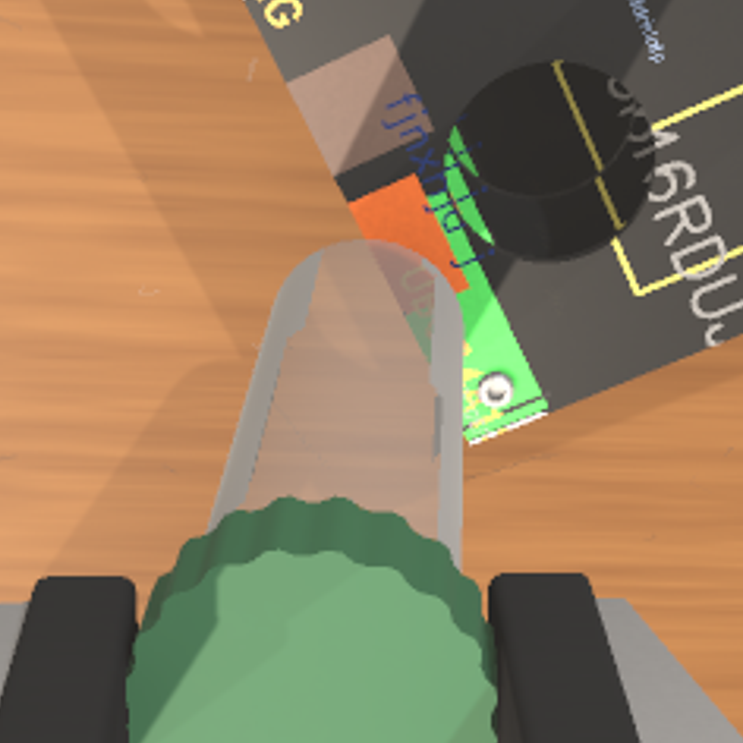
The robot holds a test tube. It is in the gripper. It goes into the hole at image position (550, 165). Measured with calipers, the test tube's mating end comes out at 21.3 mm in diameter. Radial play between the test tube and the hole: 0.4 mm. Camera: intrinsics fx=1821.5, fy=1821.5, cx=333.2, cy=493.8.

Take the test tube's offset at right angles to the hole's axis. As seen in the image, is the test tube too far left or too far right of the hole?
Too far left
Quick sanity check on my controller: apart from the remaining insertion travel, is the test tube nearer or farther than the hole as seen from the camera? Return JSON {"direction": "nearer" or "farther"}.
{"direction": "farther"}
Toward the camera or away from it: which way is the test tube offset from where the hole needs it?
Away
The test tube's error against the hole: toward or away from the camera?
Away
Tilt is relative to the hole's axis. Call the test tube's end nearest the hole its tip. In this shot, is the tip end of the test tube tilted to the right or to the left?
It's tilted to the right.
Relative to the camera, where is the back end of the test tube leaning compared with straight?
Toward the camera
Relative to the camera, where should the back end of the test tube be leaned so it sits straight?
Away from the camera
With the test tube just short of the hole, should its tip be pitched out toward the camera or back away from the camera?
Out toward the camera
